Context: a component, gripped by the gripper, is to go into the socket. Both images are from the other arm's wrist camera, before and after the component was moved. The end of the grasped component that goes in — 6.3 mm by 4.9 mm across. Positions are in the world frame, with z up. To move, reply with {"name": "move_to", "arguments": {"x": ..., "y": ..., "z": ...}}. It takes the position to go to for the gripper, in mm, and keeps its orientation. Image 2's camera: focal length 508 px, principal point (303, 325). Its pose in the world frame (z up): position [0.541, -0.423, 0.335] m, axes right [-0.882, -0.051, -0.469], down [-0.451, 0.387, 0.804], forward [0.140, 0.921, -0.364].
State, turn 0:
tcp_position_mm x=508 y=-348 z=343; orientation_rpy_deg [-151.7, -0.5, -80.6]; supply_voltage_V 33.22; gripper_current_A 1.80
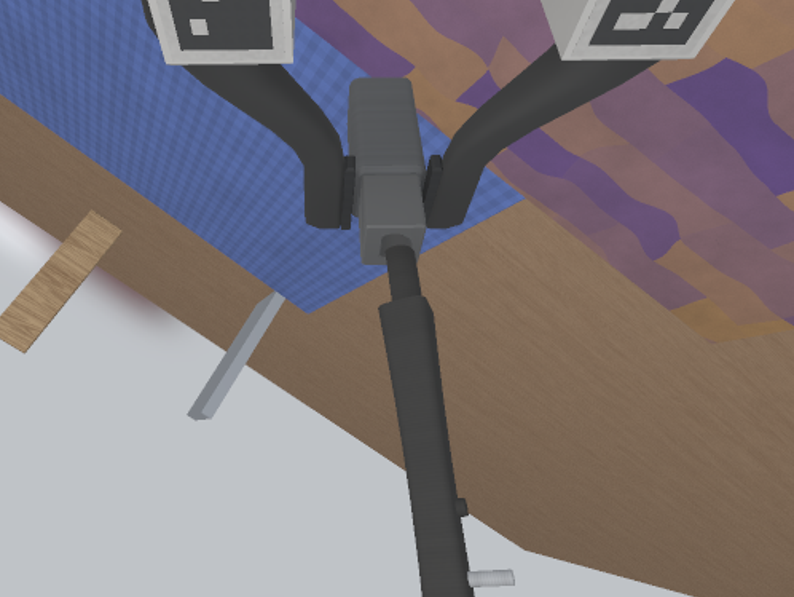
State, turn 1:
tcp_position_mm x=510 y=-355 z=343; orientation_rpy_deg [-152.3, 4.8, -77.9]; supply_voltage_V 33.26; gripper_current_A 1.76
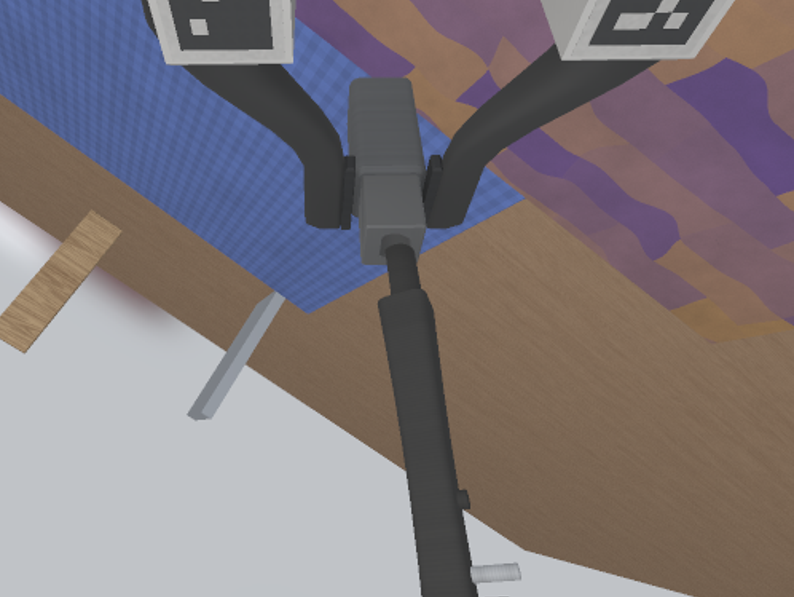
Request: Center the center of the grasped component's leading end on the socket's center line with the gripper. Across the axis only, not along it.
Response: {"name": "move_to", "arguments": {"x": 511, "y": -356, "z": 343}}
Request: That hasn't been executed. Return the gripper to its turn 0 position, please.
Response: {"name": "move_to", "arguments": {"x": 508, "y": -348, "z": 343}}
